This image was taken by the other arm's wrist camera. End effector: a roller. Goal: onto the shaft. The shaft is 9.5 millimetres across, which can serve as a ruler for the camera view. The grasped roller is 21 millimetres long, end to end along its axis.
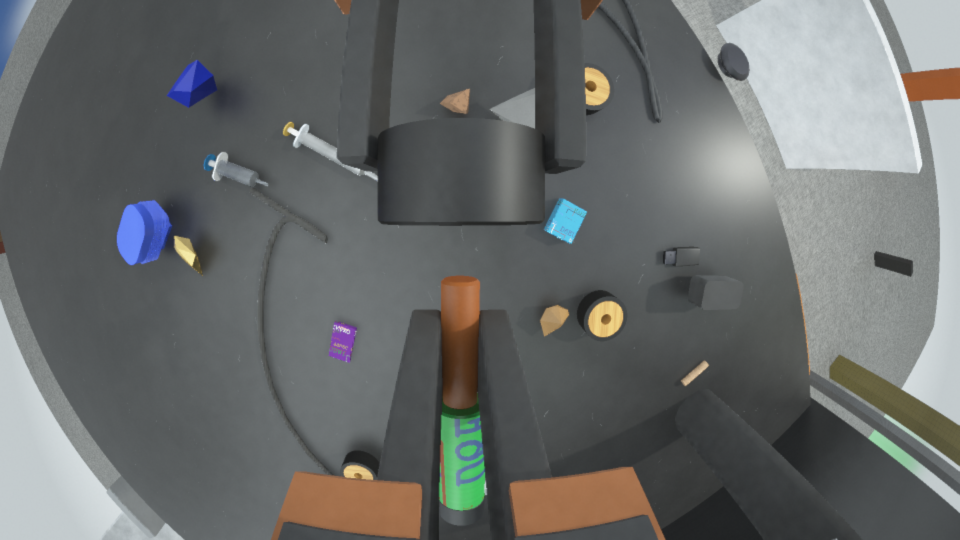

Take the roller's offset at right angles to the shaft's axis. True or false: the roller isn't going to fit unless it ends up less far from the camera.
True

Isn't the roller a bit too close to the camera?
No
